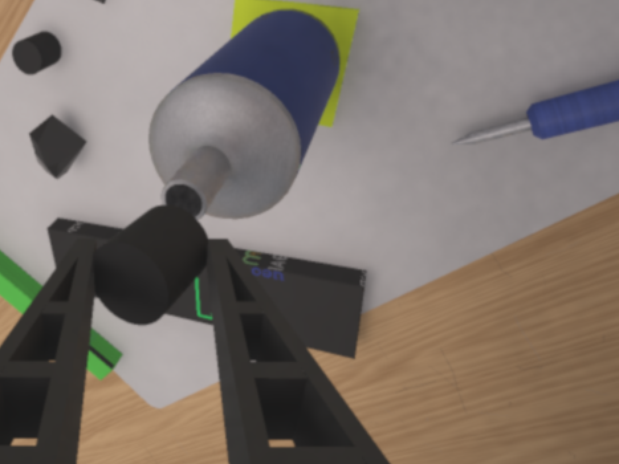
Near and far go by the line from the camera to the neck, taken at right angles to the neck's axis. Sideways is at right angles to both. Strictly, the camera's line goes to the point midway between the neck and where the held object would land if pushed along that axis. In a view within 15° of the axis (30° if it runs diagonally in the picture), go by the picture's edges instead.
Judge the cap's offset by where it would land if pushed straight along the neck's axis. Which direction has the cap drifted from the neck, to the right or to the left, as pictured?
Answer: It has drifted to the right.

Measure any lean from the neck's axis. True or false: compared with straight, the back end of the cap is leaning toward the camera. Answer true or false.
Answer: true

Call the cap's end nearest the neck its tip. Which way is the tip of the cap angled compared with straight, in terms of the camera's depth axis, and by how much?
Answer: Away from the camera, 3°

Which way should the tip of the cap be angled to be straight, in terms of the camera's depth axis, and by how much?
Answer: Toward the camera, 3°

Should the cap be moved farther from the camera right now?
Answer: Yes

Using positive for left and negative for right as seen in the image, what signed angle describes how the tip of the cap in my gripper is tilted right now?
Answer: -8°

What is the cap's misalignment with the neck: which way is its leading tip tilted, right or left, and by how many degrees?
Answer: Right, 8 degrees

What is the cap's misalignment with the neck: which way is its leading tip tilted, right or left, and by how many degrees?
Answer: Right, 8 degrees
